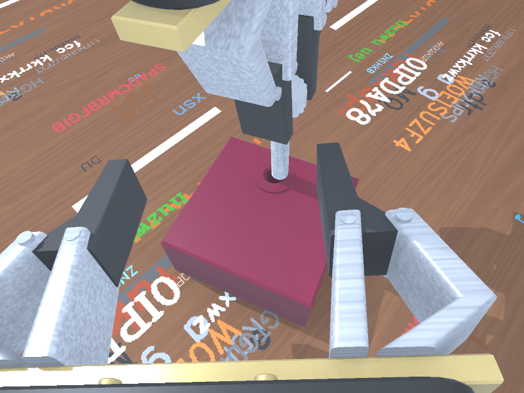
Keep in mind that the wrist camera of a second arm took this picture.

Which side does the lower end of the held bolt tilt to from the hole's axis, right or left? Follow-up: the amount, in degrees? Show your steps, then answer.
Lower end at (279, 173)
20 mm back along its center line: (280, 150)
If it were straight, that would be at (281, 151)
The difference has a component of 1.1 px left
At about 1.85 px/mm, that's 1.1 / 1.85 = 0.6 mm
Its top leans asin(0.6 / 20) = 2° that way, so its lower end points right
Answer: right, 2°
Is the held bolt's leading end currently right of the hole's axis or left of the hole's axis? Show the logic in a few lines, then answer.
Lower end at (279, 173), hole at (274, 174)
Gap along the axis ≈ 2.6 mm
Pushed straight in, it lands at (279, 176)
Its miss has a component of 5.6 px right
Scale that way ≈ 1.69 px/mm
Offset = 5.6 / 1.69 = 3.3 mm
Answer: right
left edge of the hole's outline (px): (265, 174)
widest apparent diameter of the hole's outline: 18 px
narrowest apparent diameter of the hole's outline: 14 px
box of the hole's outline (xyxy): [265, 167, 283, 182]
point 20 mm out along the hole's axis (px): (274, 153)
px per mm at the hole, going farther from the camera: 1.4
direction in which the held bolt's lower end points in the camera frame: [0.04, 0.58, 0.81]
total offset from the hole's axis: 3.4 mm
